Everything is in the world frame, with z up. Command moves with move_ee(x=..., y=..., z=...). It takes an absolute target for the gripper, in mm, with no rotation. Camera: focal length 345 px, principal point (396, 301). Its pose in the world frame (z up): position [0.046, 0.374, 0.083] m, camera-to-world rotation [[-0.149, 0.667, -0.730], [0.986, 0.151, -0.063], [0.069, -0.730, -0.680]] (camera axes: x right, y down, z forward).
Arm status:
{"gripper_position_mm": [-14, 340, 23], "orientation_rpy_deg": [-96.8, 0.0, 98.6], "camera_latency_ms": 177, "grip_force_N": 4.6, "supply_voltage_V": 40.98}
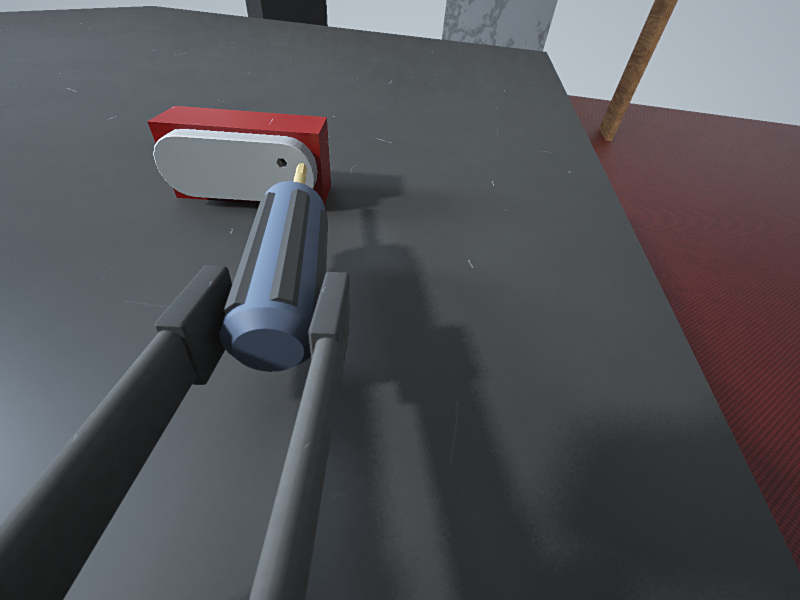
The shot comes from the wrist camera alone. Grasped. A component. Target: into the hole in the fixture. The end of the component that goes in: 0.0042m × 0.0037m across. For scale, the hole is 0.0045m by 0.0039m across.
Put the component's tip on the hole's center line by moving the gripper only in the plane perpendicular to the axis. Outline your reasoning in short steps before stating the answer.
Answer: Now at [-14, 340, 23]
Move by [1, -9, 0]
x: -14 + 1 = -13
y: 340 - 9 = 331
z: 23 + 0 = 23
Answer: move_ee(x=-13, y=331, z=23)
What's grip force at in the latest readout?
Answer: 4.6 N
